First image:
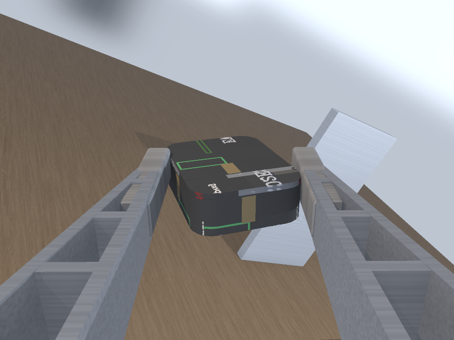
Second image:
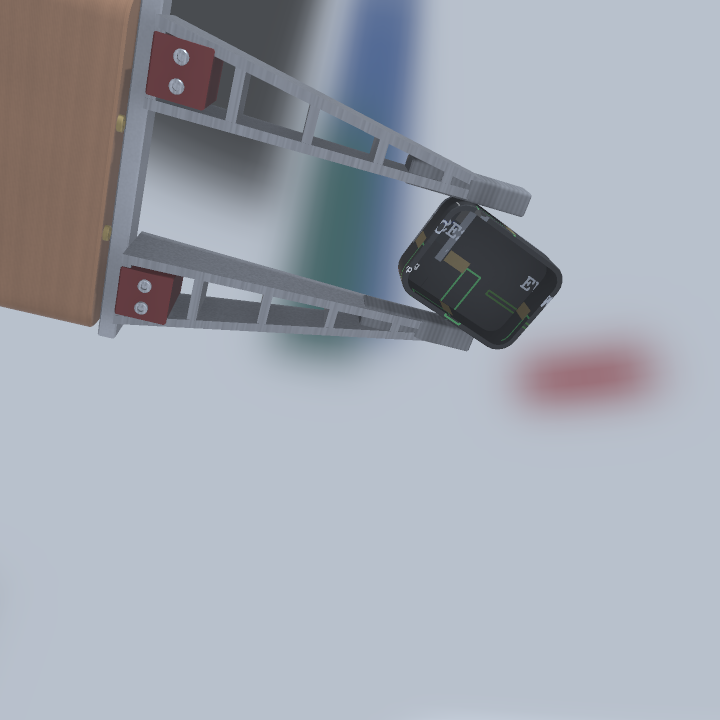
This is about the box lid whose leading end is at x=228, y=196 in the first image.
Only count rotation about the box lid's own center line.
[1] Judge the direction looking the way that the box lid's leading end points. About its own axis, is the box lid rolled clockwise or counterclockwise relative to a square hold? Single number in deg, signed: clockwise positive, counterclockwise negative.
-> -19
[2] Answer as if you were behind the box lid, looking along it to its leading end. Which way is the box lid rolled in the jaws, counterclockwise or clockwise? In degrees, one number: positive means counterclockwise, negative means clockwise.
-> +19
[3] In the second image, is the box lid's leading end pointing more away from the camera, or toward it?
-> toward
